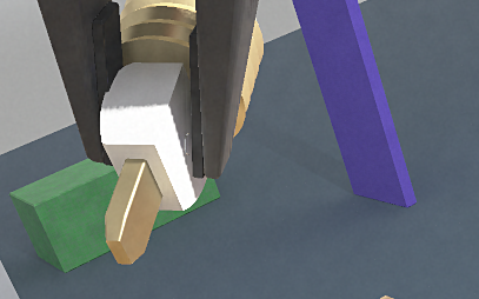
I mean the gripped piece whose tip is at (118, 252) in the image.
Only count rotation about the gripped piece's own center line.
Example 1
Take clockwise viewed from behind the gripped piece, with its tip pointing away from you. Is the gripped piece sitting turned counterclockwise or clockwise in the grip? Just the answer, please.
clockwise

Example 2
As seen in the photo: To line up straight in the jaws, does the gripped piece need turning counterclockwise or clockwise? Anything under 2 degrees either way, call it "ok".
clockwise

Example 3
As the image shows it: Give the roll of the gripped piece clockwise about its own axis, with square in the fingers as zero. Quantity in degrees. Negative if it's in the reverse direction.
-10

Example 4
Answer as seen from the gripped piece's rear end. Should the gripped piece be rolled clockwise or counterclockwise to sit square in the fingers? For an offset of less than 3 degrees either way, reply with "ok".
counterclockwise
